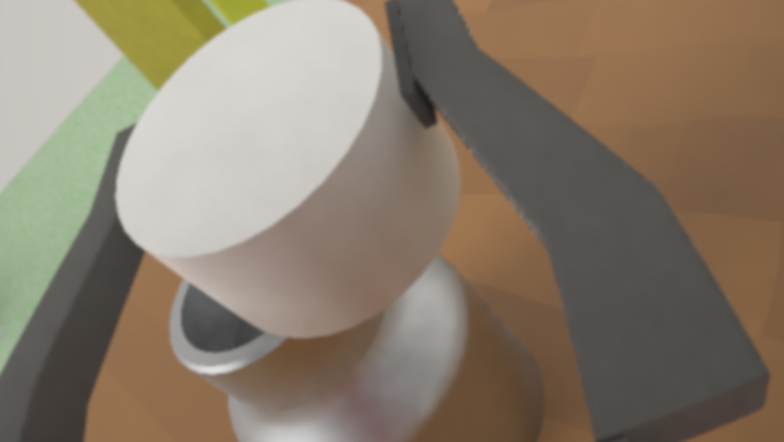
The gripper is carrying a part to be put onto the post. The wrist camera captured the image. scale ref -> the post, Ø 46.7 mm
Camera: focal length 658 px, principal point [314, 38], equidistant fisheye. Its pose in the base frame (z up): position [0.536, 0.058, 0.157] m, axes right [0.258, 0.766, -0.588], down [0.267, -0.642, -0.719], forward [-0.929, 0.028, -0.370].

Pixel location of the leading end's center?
[331, 210]

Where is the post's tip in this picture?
[246, 276]

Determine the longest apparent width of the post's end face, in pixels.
208 px

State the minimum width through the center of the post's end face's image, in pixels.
114 px

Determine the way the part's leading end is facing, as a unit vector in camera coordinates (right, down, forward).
[0.52, 0.67, 0.53]

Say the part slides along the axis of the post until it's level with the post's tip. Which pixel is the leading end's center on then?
[351, 230]

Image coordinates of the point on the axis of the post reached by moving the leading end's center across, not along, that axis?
[225, 258]

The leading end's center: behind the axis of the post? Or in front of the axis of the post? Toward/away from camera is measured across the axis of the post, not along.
in front

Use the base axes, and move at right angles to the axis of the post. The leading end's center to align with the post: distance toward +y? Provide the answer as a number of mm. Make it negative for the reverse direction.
-25

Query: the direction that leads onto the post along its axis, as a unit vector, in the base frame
[0.00, 0.00, -1.00]

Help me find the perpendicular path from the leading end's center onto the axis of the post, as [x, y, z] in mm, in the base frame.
[-10.3, -24.6, 0.0]

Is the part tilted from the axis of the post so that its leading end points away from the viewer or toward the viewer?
away

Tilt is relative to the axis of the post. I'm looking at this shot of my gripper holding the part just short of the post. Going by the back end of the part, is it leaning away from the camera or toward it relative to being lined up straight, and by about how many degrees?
Toward the camera, 10°

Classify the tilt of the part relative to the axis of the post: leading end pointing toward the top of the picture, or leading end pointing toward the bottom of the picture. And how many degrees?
up, 2°
